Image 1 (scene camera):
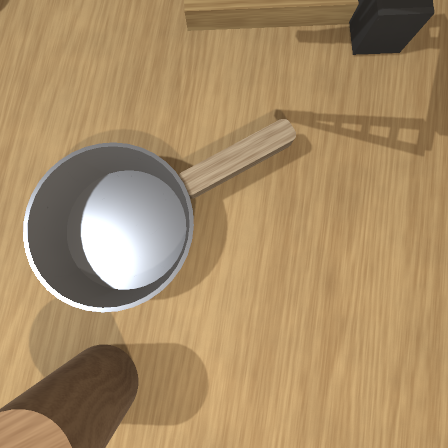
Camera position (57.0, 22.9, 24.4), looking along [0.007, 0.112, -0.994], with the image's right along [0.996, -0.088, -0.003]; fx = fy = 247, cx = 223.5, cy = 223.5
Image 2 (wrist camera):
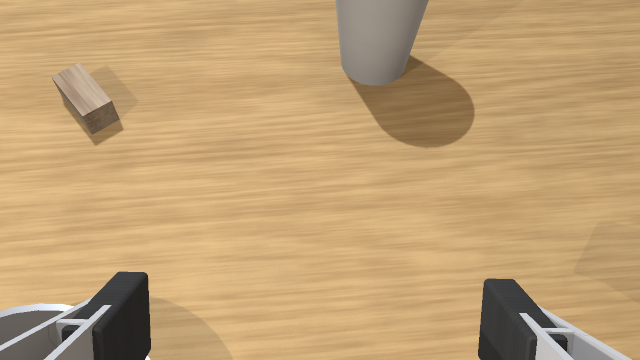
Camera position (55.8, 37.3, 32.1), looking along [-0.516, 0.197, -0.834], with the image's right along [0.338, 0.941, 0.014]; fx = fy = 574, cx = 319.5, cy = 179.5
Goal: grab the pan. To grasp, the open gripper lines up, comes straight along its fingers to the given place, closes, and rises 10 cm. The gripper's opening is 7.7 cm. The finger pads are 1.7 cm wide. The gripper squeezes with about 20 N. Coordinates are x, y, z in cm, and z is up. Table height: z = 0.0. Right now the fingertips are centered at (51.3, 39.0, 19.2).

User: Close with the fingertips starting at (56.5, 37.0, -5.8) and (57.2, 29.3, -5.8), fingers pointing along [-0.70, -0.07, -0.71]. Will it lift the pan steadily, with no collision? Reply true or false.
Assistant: false
